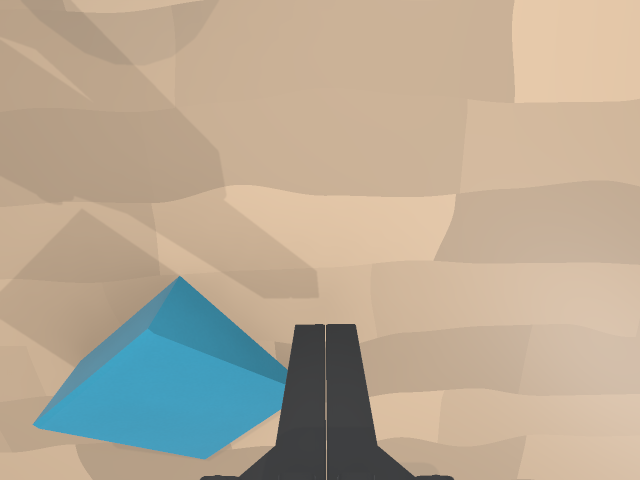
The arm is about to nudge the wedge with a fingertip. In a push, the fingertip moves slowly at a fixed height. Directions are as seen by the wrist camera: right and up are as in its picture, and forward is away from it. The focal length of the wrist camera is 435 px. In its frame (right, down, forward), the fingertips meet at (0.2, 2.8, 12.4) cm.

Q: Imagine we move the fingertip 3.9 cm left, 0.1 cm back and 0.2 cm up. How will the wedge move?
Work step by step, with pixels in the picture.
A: The push goes from (325, 336) to (188, 328).
In the picture, it goes mostly left.
The center of mass is at (168, 379). Projected to the push's height, it's at (165, 387).
The push's line passes above the center of mass.
Pushing left, above the center of mass, turns it counterclockwise.
Answer: It slides, and turns counterclockwise by about 20° (seen from above).

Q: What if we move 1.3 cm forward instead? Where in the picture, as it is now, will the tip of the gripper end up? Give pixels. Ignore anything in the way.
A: (325, 327)

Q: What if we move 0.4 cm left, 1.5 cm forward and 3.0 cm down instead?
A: (313, 420)
